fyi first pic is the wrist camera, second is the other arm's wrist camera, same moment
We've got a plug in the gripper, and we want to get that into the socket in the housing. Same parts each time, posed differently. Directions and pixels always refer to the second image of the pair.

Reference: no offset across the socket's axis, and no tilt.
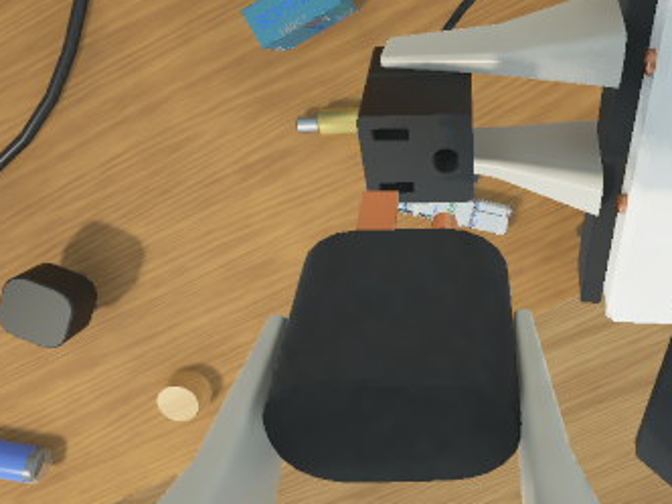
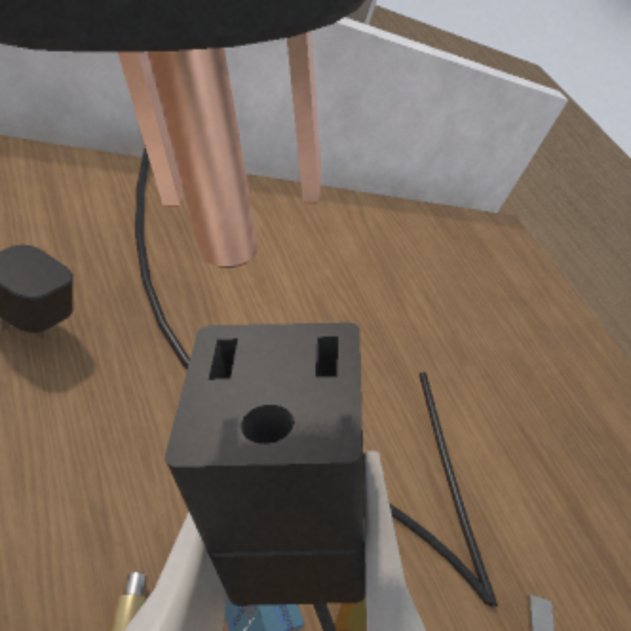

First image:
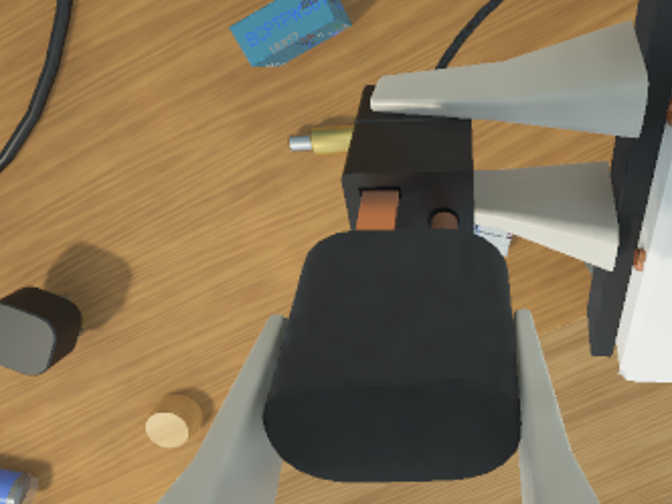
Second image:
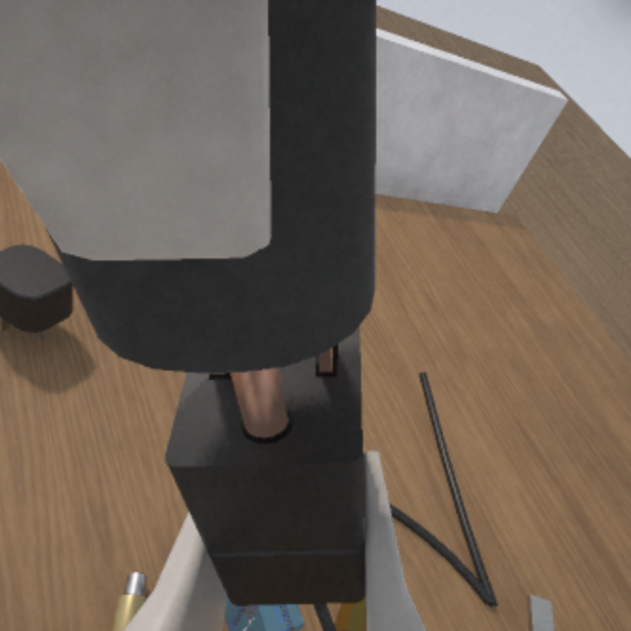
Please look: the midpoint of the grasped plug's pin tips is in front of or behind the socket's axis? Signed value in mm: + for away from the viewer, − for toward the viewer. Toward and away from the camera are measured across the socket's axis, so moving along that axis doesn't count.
-0.2

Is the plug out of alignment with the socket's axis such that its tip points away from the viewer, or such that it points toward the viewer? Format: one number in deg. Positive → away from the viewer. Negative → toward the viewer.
0.0

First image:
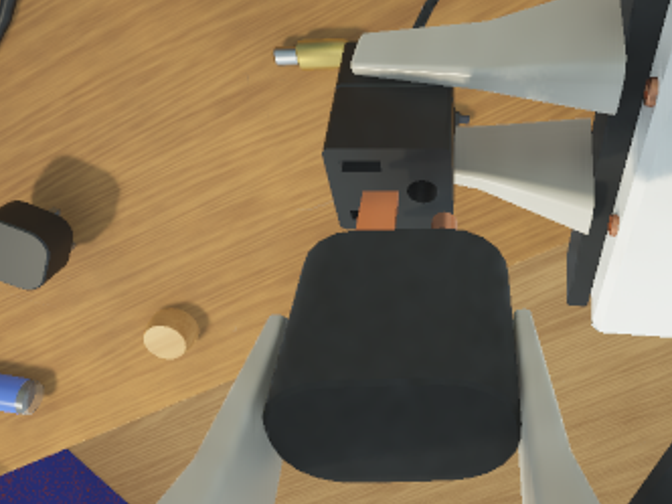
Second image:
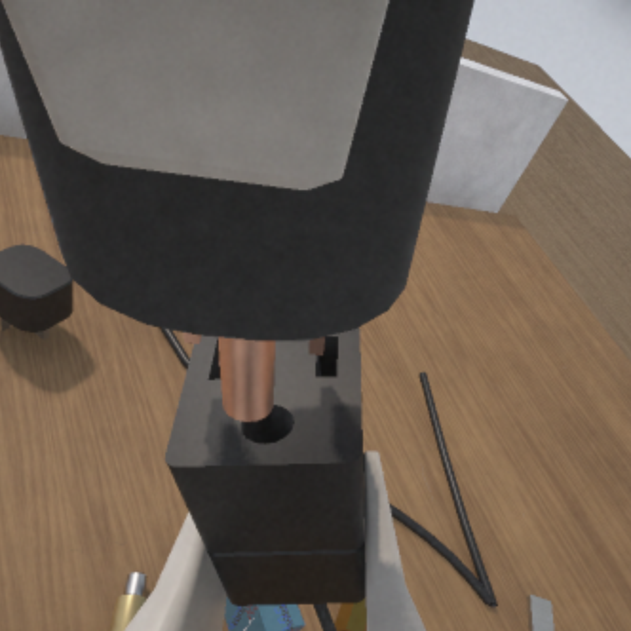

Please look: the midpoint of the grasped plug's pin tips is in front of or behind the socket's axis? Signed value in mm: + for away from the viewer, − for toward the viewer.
-4.1

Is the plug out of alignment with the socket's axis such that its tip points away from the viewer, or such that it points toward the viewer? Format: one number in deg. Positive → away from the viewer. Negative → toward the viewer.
2.6

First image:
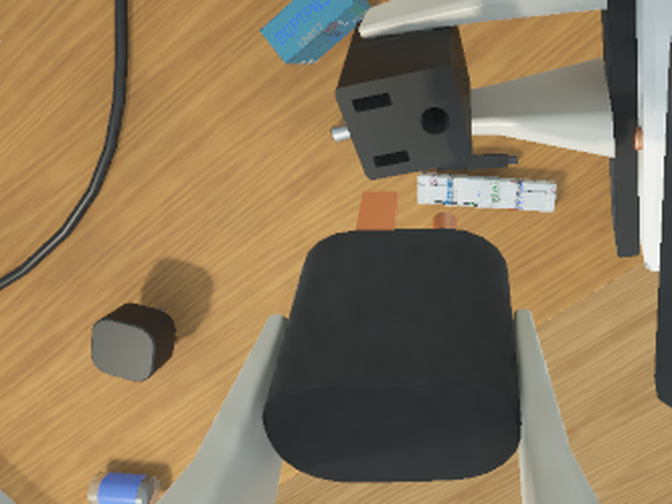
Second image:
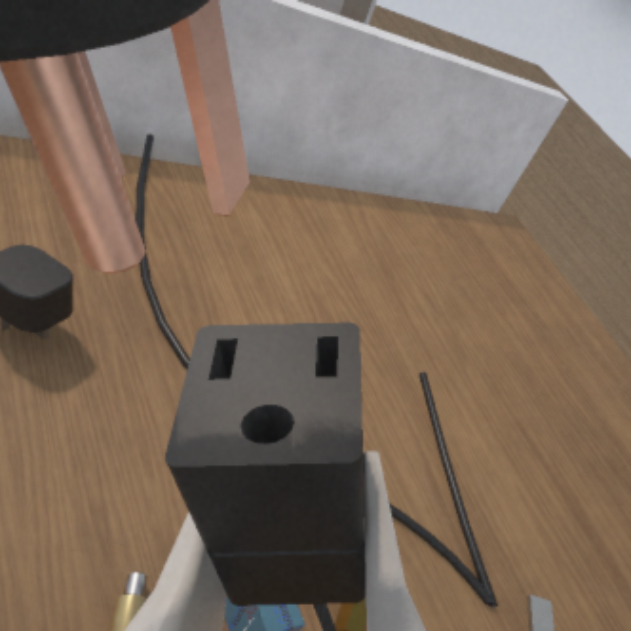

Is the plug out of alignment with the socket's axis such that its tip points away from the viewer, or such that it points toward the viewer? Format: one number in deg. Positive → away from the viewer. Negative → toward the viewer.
0.0
